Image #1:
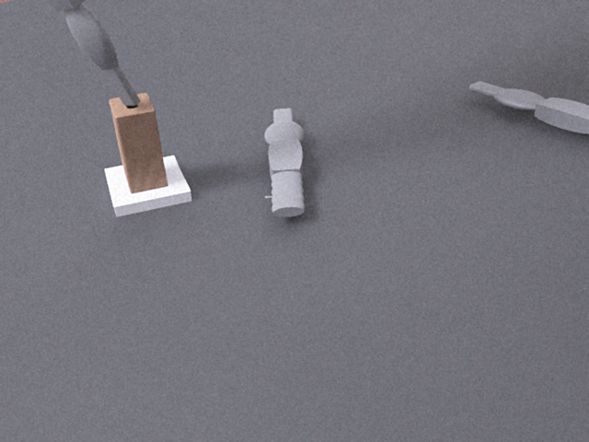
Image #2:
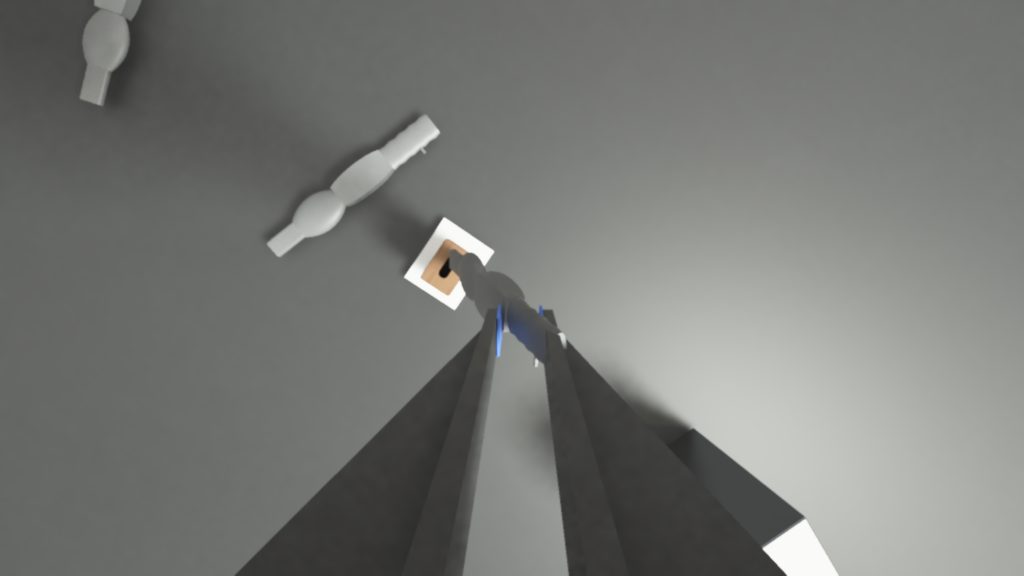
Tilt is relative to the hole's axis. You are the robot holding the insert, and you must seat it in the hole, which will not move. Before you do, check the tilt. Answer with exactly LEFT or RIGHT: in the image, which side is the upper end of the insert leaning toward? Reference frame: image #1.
LEFT

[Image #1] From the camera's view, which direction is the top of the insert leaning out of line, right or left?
Left

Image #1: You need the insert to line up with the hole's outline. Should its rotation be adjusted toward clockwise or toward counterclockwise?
It should be adjusted toward clockwise.

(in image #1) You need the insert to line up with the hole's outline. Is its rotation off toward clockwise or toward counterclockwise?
It's off toward counterclockwise.

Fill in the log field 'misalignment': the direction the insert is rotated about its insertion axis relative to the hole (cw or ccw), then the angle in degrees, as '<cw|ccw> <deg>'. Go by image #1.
ccw 33

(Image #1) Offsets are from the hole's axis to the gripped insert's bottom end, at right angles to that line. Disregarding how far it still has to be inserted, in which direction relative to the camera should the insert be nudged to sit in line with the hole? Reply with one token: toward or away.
away

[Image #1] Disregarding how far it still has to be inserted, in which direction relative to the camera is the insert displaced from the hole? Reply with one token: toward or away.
toward
